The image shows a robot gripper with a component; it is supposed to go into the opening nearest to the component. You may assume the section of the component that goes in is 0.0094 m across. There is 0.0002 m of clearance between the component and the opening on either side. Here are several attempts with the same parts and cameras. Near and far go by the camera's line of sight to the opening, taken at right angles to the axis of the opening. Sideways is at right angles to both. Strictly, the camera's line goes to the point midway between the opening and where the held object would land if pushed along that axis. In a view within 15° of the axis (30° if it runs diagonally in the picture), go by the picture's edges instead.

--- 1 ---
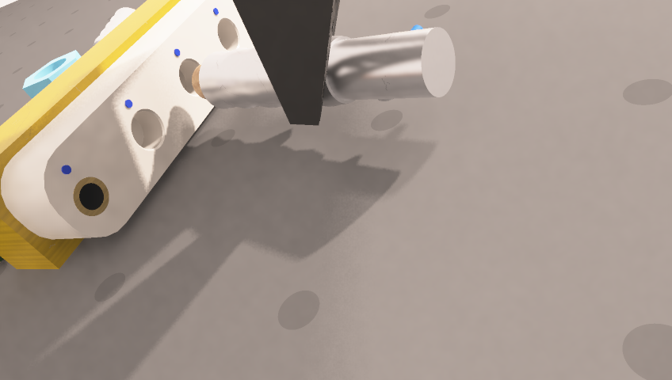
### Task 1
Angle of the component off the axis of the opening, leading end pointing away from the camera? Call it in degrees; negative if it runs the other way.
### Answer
15

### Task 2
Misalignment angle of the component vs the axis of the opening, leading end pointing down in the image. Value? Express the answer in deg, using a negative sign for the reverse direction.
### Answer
-5

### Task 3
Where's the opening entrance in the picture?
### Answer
[193, 77]

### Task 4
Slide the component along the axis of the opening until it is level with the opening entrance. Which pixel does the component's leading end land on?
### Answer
[185, 86]

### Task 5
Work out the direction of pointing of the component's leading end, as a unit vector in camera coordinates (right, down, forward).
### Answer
[-0.76, -0.09, 0.65]

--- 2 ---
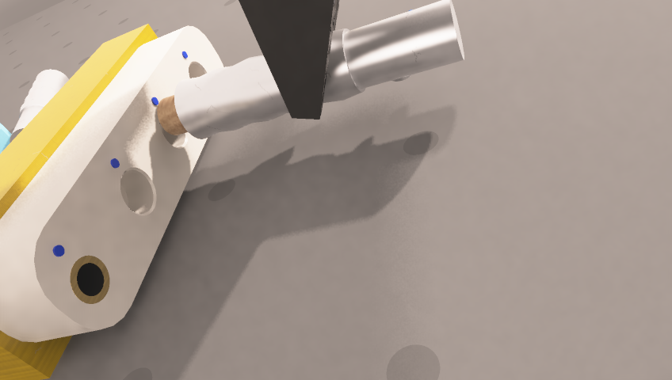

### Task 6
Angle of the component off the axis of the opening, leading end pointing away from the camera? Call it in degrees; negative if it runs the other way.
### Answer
3

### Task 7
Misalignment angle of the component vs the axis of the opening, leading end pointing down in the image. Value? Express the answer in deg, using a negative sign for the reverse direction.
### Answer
-2

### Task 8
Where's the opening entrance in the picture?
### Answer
[174, 127]

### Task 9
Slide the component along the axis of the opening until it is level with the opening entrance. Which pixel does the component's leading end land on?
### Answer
[167, 117]

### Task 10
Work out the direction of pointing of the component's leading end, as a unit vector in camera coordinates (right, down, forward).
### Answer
[-0.91, 0.19, 0.36]

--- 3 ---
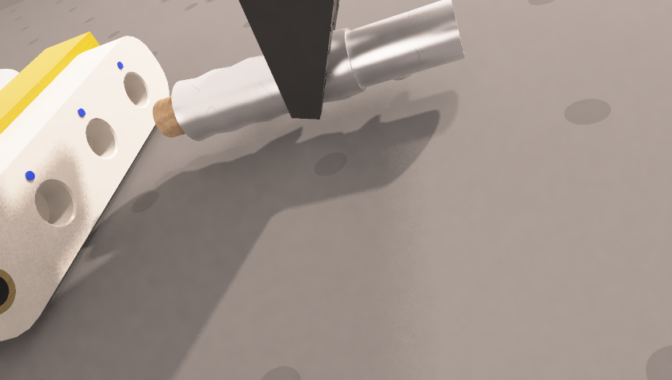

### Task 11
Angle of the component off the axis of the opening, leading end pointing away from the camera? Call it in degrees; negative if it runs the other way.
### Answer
0

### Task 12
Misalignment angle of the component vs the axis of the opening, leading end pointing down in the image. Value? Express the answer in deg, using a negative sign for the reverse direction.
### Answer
0

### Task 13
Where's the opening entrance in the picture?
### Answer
[102, 138]

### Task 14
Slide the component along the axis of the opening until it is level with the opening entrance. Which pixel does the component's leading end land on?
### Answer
[102, 138]

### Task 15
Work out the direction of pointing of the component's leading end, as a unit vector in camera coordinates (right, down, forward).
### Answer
[-0.93, 0.22, 0.30]

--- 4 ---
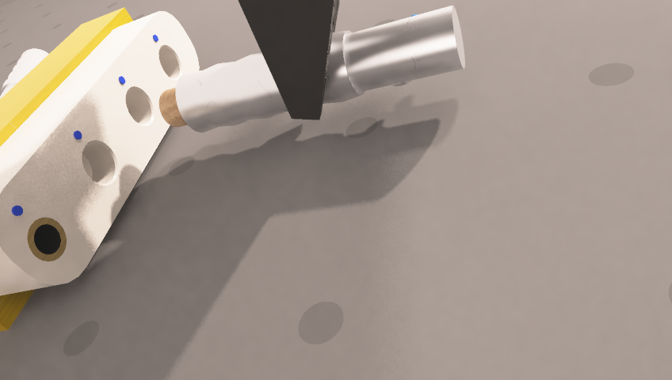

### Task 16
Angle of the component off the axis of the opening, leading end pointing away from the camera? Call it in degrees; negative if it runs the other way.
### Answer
5

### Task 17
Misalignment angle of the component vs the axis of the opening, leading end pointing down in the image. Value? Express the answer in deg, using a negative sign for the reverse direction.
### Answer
-2

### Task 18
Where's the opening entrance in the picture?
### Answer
[140, 106]

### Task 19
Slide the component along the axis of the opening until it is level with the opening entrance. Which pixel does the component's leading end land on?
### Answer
[131, 121]

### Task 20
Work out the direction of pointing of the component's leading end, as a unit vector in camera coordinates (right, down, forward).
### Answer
[-0.91, 0.13, 0.38]

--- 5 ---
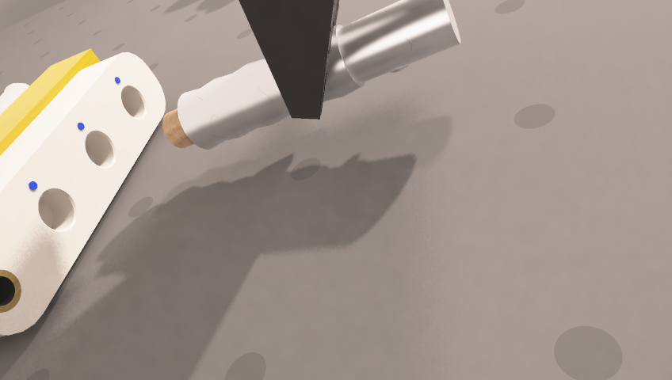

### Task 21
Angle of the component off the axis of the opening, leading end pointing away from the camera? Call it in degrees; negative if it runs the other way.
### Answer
3

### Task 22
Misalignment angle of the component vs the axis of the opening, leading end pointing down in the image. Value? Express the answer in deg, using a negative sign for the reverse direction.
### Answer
4

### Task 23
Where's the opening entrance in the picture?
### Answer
[101, 149]

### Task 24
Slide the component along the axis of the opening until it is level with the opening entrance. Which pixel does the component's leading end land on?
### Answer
[92, 158]

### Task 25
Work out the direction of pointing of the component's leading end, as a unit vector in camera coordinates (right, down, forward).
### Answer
[-0.88, 0.28, 0.39]

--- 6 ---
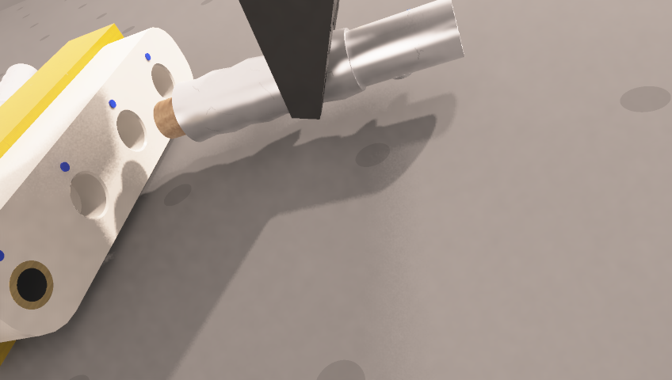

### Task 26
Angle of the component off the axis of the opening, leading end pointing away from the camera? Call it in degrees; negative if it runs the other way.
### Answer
0

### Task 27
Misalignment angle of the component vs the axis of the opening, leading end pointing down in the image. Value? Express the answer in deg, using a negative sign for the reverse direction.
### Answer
0

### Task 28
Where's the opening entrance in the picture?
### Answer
[132, 130]

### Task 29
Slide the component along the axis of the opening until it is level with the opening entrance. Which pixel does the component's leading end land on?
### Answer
[132, 130]

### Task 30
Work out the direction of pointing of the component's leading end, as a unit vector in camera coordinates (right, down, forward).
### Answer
[-0.93, 0.22, 0.30]
